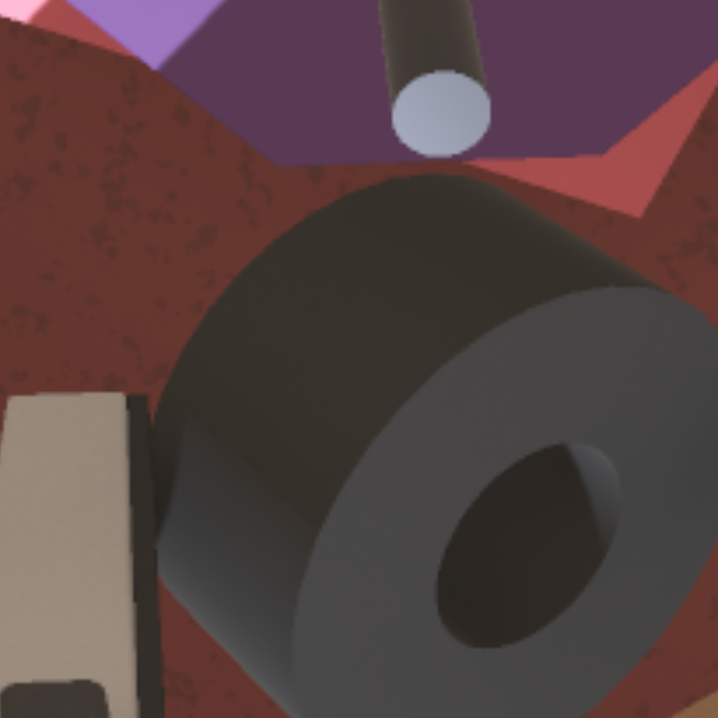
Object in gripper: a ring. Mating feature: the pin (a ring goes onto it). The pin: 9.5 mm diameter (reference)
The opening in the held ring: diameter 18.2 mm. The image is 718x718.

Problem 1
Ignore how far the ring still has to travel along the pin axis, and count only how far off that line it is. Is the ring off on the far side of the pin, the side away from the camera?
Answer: Yes

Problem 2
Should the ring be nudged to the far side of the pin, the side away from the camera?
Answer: No

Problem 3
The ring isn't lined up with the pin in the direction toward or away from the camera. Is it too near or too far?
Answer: Too far

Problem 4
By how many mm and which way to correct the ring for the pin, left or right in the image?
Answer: 10 mm right

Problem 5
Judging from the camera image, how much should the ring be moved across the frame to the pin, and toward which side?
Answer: 10 mm toward the right

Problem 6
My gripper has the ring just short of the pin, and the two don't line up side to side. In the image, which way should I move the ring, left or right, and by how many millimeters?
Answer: Right, 10 mm

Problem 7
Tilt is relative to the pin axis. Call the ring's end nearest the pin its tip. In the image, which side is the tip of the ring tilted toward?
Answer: Left
